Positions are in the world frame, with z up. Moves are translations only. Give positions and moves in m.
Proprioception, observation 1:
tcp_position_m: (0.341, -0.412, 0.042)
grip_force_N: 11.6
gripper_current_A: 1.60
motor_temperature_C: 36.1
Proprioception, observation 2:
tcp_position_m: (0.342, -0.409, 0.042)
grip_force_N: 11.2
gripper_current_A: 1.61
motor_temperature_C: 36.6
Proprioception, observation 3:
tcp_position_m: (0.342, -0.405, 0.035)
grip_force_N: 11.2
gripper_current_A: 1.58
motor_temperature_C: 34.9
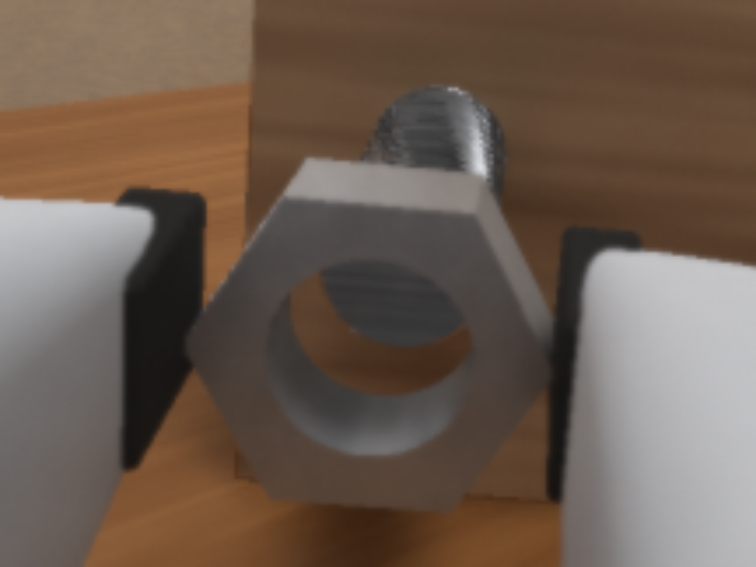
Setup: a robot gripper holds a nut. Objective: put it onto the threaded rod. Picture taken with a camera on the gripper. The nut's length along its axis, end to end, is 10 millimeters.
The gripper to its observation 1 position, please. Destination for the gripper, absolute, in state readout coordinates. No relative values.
(0.341, -0.412, 0.042)
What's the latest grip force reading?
11.2 N
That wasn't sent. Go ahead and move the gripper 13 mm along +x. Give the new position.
(0.355, -0.405, 0.035)
